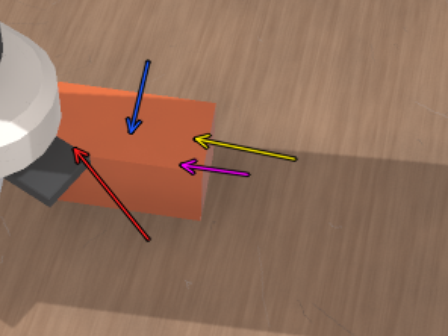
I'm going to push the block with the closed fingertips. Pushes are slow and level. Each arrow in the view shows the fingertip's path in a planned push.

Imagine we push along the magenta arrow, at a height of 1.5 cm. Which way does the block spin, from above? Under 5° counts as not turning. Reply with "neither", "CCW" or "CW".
neither

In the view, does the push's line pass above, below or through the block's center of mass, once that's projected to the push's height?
Through it

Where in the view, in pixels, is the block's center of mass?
(129, 151)

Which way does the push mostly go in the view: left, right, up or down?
left
